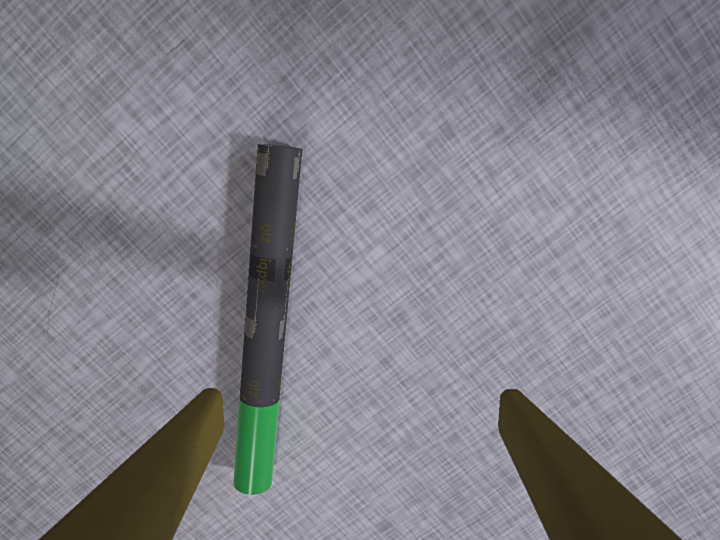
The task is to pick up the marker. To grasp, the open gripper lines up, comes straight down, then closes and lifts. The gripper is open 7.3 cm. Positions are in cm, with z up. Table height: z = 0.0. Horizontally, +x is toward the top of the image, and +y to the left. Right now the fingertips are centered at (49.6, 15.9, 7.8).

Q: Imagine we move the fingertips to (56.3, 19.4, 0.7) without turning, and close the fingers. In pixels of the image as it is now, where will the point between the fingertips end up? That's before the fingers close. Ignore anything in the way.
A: (267, 144)

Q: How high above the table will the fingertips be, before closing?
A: 0.7 cm

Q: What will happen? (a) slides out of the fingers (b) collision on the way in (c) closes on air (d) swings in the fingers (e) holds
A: e
